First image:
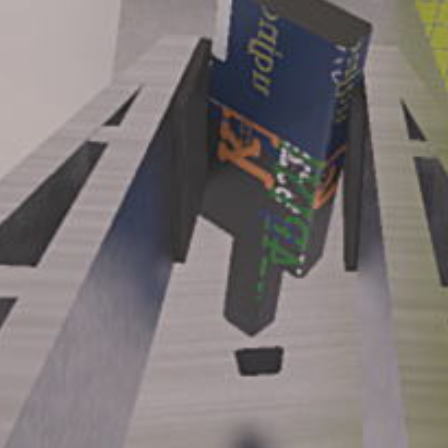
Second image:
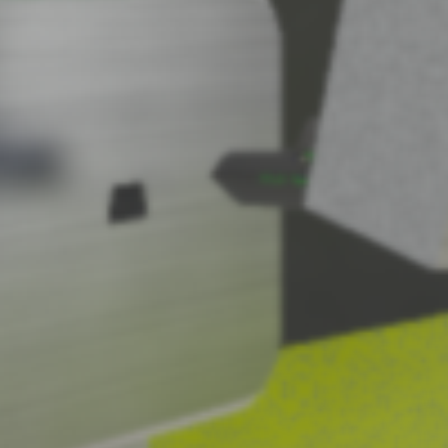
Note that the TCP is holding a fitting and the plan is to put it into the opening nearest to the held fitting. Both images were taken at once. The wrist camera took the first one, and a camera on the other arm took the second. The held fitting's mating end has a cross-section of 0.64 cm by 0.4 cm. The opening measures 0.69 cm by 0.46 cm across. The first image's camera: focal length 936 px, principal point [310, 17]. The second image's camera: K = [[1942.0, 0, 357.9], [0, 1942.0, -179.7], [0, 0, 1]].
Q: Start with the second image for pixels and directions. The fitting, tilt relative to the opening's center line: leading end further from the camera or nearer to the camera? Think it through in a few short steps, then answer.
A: If it were straight, the fitting would be seen about 51° from end-on
It's seen about 44° from end-on
Its back end leans 51 - 44 = 7° nearer to the camera, so its leading end points further from the camera
Answer: further
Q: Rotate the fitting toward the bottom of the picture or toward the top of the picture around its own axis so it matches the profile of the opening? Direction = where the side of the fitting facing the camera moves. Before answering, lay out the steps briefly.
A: Across its leading end, its midline runs from [222, 189] to [234, 164]
Matched to the opening, that would run from [229, 191] to [227, 162]
So it's rolled about 39° toward the top of the picture
Answer: down
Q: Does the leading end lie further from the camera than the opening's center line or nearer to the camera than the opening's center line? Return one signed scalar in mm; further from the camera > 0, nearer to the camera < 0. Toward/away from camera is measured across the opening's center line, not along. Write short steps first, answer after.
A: The second image: leading end at [228, 177], opening at [127, 202]
The first image: leading end at [246, 320], opening at [259, 361]
Let g be the gap along the axis, d the offset away from the second image's camera, and s the offset downward in the second image
s ≈ -3.9 mm
In the second image it looks 10.7 mm out along the axis: 0.74 g + 0.67 d + 0.01 s = 10.7
In the first image it looks -1.7 mm across the axis (right is positive): -0.99 d + 0.11 s = -1.7
Solving: g = 13.3 mm, d = 1.3 mm
Answer: +1.3
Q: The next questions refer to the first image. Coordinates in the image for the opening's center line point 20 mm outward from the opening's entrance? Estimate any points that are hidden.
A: [259, 261]
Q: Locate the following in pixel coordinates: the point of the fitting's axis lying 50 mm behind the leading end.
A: [294, 6]
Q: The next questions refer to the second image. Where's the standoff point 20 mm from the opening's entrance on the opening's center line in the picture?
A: [264, 216]
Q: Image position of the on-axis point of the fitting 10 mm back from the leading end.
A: [293, 177]
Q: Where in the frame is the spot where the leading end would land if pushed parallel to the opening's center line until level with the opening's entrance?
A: [139, 169]
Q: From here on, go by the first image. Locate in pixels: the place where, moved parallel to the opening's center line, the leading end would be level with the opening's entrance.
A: [247, 385]
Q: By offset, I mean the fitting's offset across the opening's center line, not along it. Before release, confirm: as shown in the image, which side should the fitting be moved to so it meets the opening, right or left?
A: Right
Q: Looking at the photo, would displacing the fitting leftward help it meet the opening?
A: No
